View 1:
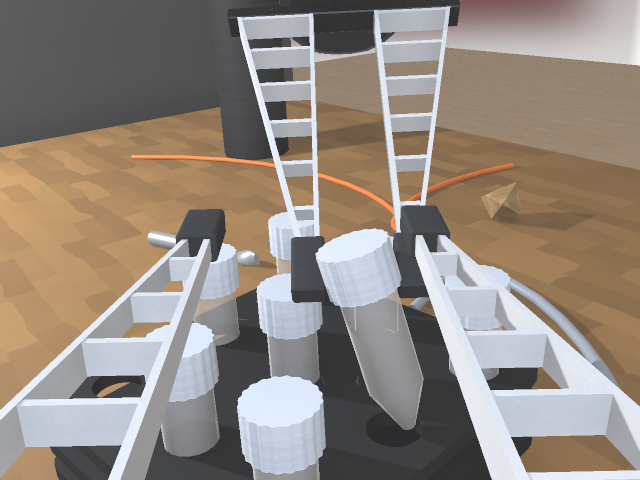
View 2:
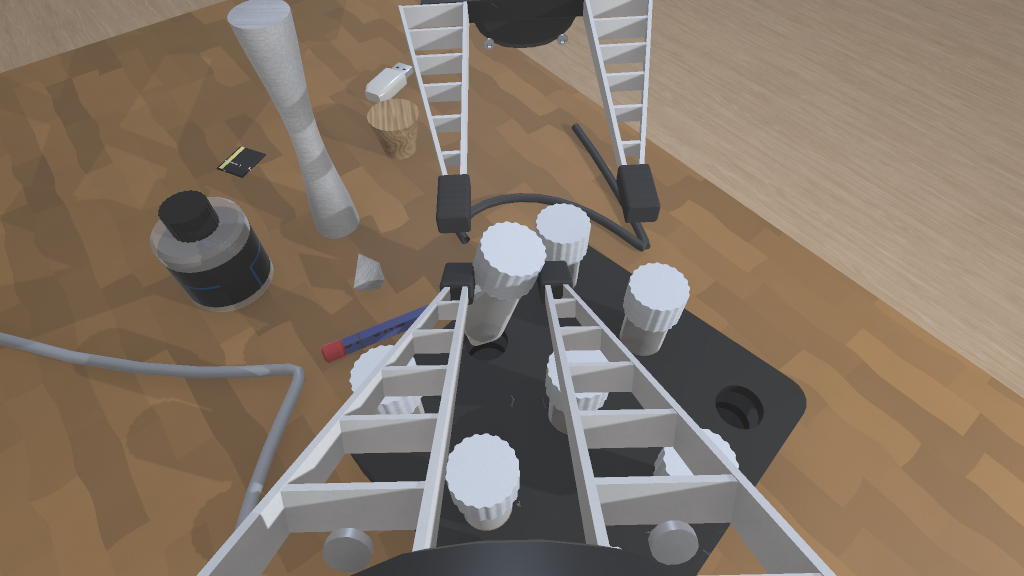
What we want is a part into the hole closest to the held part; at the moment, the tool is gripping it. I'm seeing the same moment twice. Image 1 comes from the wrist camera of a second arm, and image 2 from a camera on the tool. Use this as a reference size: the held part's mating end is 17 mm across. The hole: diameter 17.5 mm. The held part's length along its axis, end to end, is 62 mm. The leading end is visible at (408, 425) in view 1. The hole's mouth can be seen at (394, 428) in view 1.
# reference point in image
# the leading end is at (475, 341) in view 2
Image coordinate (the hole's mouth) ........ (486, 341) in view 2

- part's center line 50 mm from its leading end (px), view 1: (363, 282)
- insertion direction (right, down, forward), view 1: [0.05, 0.92, 0.38]
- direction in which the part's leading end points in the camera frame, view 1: [0.30, 0.90, 0.33]
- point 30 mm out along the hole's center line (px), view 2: (482, 298)
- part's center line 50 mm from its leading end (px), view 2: (504, 269)
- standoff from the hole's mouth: 0.7 mm
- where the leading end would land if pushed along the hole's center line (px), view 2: (475, 341)
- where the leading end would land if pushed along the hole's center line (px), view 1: (408, 427)
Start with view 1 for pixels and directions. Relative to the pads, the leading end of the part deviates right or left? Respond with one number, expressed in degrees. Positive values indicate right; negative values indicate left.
14
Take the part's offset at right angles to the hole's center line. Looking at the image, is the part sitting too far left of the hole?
No
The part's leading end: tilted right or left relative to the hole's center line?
right
